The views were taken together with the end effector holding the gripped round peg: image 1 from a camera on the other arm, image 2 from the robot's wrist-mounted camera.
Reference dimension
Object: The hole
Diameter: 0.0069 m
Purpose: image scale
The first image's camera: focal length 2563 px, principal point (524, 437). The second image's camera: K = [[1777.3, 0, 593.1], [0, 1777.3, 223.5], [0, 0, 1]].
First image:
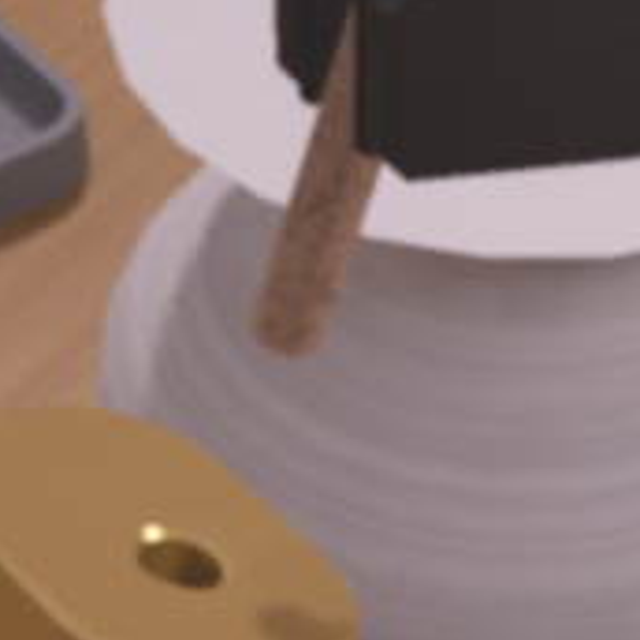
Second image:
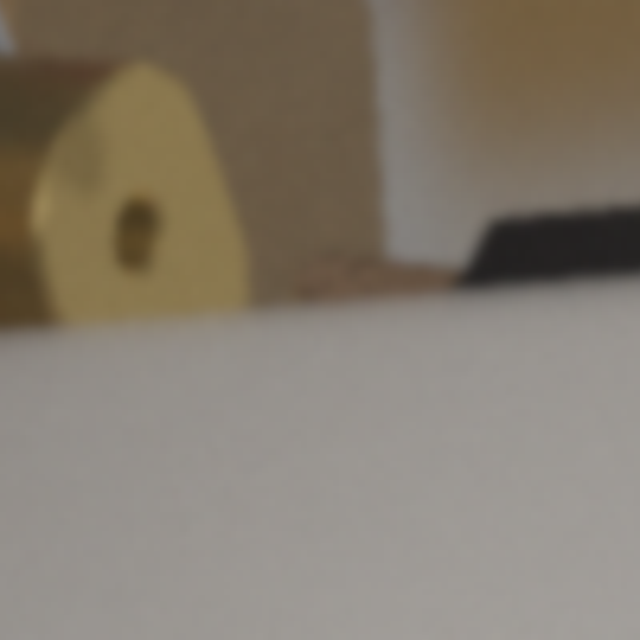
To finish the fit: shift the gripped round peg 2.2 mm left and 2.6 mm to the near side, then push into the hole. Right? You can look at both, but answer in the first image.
Yes. It's already straight, so go ahead.
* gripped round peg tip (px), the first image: (282, 343)
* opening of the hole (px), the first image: (181, 557)
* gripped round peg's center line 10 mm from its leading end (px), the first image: (321, 224)
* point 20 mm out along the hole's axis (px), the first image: (254, 331)
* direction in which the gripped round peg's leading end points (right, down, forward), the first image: [-0.32, 0.83, 0.45]
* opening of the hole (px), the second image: (140, 234)
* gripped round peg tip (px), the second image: (307, 282)
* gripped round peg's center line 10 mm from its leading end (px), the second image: (413, 295)
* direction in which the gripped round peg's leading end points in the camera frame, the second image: [-0.94, -0.10, 0.34]
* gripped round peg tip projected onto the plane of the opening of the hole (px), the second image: (121, 260)
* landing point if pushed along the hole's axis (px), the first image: (214, 549)
